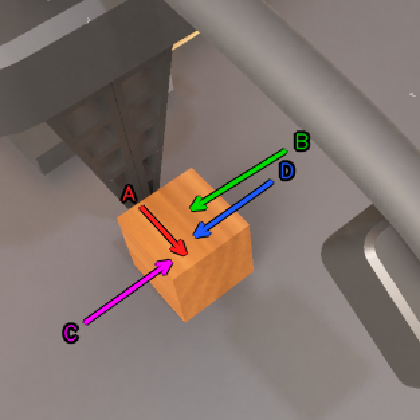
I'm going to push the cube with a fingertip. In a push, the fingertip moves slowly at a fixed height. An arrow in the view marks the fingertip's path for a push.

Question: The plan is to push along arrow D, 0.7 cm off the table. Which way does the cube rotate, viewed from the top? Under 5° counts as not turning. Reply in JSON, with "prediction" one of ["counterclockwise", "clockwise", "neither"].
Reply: {"prediction": "counterclockwise"}
